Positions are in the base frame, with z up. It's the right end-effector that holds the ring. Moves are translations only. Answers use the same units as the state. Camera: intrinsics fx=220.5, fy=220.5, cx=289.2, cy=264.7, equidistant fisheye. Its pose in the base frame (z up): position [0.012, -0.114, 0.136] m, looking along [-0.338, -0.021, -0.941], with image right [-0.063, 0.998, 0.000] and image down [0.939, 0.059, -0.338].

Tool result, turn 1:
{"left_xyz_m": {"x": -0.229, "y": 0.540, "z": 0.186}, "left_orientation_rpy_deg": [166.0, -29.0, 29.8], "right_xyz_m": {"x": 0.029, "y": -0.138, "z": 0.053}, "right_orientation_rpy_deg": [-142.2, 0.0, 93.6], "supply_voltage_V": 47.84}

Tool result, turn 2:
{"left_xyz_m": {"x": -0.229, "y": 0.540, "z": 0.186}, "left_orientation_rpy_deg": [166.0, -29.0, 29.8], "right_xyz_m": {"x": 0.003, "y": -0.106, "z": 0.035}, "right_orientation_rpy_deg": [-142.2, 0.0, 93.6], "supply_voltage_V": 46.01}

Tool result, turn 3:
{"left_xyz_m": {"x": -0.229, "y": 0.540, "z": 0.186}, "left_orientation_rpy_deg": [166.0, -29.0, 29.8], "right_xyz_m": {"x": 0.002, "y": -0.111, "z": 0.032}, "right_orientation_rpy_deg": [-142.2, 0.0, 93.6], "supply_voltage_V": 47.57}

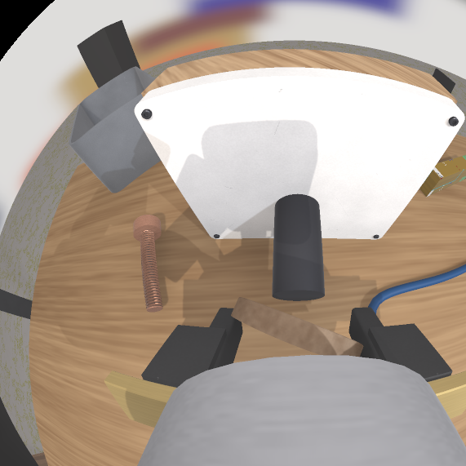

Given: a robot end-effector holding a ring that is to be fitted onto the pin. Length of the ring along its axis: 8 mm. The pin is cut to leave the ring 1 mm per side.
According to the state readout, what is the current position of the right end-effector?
{"x": 0.002, "y": -0.111, "z": 0.032}
